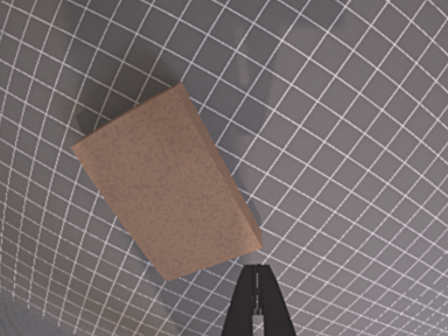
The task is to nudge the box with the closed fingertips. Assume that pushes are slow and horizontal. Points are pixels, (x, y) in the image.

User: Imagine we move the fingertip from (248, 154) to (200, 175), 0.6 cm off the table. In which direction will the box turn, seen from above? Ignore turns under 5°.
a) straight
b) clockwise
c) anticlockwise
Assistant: a

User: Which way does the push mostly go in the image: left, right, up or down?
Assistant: left
